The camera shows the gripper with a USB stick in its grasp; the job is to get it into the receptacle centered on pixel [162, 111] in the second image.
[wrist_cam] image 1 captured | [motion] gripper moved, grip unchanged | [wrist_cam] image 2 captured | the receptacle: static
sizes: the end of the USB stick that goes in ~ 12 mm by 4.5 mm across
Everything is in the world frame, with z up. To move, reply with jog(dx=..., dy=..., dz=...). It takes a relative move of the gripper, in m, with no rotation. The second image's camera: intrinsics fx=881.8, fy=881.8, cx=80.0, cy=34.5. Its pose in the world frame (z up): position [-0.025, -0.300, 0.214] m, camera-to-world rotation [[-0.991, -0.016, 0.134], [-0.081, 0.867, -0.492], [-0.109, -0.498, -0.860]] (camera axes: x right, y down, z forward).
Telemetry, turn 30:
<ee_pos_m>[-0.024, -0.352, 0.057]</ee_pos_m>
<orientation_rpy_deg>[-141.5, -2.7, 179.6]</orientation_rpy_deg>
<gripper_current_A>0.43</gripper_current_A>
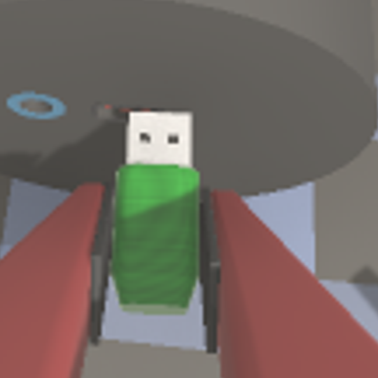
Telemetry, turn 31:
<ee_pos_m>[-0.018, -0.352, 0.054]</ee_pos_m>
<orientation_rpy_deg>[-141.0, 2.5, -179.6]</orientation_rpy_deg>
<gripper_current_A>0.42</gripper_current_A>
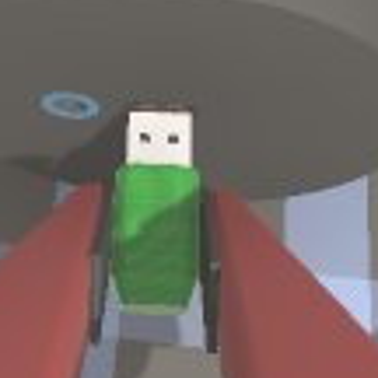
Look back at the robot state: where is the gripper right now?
[-0.018, -0.352, 0.054]
